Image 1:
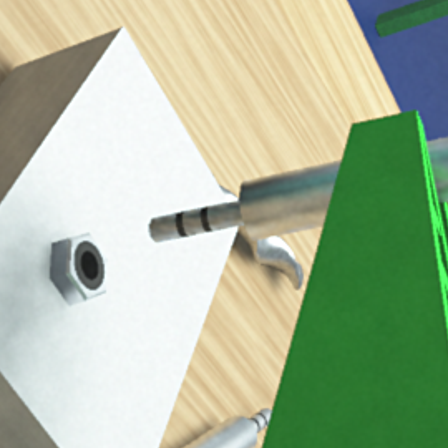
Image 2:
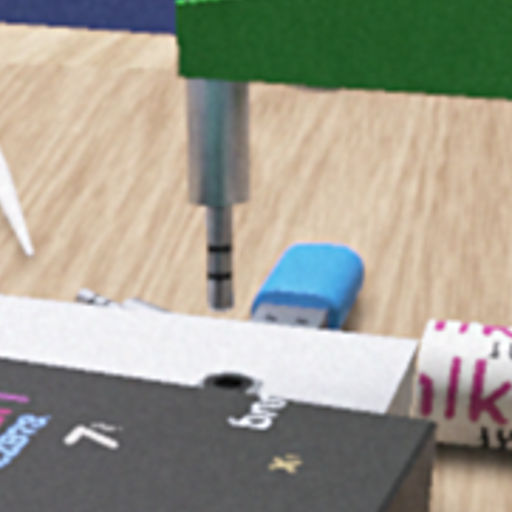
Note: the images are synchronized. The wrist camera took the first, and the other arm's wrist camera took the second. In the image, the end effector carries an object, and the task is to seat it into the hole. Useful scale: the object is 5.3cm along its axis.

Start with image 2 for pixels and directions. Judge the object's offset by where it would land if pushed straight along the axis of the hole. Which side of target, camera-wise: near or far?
Near.

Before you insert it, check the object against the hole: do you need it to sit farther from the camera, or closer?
Farther

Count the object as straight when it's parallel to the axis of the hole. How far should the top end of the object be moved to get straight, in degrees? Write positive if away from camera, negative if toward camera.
-9.0°

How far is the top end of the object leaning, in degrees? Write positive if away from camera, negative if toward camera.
+9.0°

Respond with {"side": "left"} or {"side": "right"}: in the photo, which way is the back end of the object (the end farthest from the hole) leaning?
{"side": "left"}

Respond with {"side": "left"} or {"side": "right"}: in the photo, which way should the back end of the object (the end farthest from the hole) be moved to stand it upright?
{"side": "right"}
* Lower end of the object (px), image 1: (151, 230)
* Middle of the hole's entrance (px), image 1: (89, 265)
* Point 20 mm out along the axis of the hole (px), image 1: (215, 228)
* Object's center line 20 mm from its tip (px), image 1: (293, 201)
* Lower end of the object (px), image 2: (220, 310)
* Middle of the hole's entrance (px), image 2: (228, 383)
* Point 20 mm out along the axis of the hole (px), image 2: (232, 238)
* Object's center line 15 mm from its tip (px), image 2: (218, 193)
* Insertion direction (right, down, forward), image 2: [0.03, 0.85, 0.53]
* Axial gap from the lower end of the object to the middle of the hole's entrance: 11.0 mm
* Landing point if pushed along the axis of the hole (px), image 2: (218, 388)
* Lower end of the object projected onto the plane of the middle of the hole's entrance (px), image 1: (84, 250)

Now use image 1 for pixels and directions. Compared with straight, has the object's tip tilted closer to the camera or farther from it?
Closer to the camera.

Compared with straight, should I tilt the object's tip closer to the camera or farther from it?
Farther from the camera.
